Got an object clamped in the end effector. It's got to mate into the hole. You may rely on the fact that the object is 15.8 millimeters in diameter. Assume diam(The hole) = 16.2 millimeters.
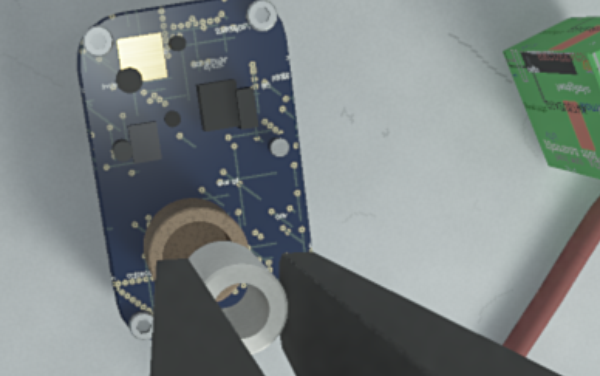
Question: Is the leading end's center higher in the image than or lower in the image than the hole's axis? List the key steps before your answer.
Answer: Leading end at [222, 283], hole at [198, 257]
Gap along the axis ≈ 35.3 mm
Pushed straight in, it lands at [196, 244]
Its miss has a component of 13.2 px toward the top of the picture
Scale that way ≈ 4.45 px/mm
Offset = 13.2 / 4.45 = 3.0 mm
So: Higher

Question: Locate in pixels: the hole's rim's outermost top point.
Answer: [199, 221]

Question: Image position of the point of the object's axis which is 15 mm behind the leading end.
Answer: [236, 304]

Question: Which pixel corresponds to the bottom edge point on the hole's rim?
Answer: [198, 293]

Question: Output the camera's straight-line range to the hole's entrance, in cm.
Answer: 21.4 cm

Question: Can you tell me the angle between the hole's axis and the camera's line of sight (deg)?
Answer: 15 degrees

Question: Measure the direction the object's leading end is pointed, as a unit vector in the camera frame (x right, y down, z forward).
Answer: [-0.07, -0.19, 0.98]

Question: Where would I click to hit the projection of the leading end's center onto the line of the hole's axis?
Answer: [225, 298]
